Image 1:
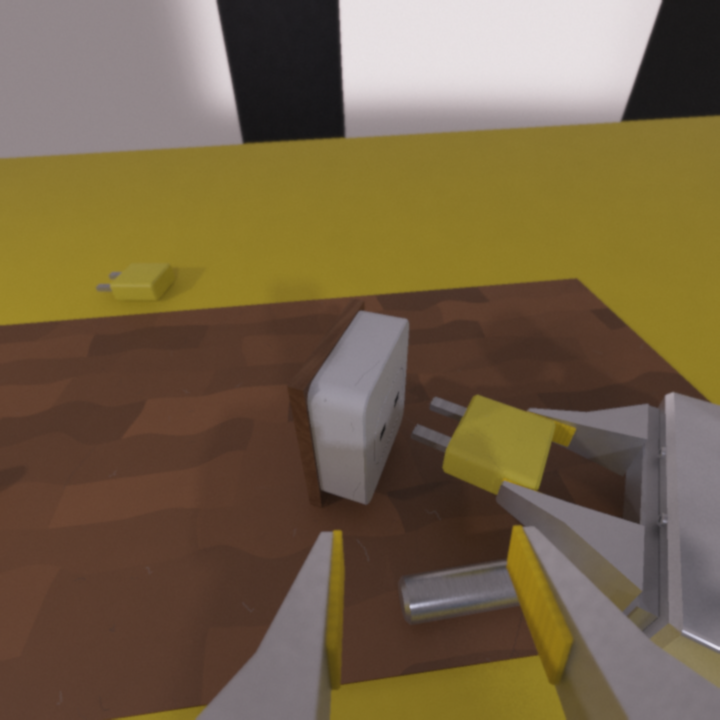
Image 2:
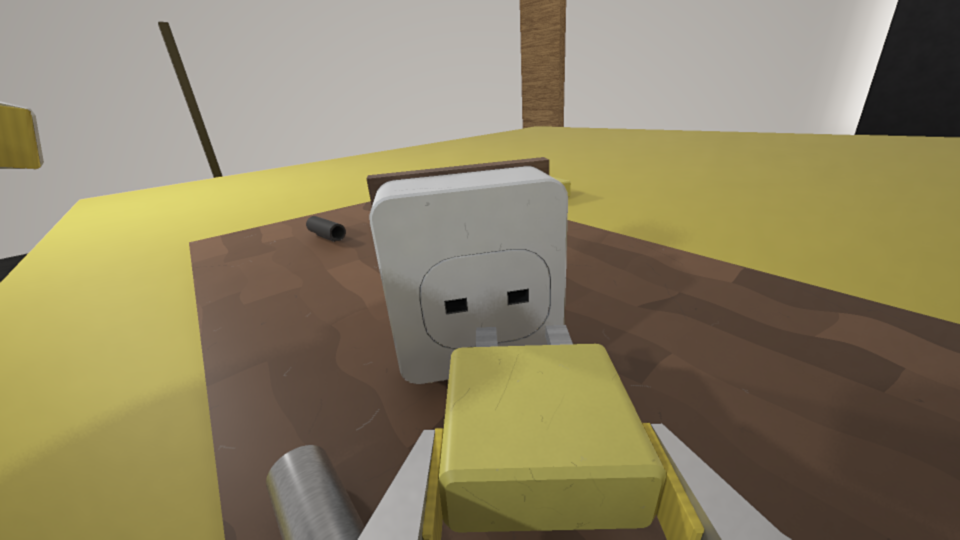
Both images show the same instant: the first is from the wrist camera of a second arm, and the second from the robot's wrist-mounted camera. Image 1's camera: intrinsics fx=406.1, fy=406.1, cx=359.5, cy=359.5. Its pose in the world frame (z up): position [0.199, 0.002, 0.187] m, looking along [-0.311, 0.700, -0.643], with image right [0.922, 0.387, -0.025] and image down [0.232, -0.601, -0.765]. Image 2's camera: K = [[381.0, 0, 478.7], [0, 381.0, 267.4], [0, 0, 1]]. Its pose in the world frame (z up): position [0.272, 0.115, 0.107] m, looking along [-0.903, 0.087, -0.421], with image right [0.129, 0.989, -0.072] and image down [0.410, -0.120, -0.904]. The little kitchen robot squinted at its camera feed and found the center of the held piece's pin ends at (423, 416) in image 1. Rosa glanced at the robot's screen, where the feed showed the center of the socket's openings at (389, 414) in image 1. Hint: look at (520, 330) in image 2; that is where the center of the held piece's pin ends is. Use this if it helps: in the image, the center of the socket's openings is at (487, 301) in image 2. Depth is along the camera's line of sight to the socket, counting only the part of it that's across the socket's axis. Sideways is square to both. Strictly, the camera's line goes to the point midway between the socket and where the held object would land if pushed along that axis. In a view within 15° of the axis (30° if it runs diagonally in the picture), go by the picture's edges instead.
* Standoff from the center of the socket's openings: 15 mm
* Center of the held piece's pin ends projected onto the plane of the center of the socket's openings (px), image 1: (394, 409)
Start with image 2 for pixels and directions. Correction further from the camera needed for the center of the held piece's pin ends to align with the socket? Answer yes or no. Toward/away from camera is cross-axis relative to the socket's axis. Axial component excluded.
No
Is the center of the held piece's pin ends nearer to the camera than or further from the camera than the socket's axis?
Further
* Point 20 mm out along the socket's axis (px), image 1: (430, 425)
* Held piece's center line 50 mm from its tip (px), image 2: (545, 472)
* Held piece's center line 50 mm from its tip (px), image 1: (527, 457)
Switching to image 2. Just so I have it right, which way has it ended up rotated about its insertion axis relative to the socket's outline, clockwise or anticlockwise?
Clockwise
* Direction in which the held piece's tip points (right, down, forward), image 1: [-0.87, -0.31, 0.40]
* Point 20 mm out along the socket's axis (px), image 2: (500, 333)
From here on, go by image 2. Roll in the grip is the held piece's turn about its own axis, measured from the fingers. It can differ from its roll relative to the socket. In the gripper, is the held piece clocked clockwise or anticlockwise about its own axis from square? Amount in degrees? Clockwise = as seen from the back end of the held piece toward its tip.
0°
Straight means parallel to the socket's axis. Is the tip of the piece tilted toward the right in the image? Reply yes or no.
yes
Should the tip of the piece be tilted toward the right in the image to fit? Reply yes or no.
no
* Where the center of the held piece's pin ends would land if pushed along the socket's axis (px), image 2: (509, 307)
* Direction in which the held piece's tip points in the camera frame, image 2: [0.00, -0.42, 0.91]
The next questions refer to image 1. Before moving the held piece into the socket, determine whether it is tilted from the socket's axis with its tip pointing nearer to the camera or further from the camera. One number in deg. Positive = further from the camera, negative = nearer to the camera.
6
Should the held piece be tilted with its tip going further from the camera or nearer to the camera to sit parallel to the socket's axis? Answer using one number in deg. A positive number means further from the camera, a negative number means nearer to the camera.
-6
